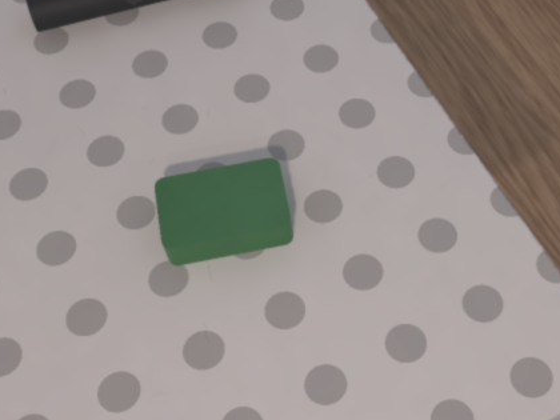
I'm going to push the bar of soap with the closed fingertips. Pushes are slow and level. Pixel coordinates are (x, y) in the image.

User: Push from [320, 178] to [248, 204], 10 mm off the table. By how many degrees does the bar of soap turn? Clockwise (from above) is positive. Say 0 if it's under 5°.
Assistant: 0
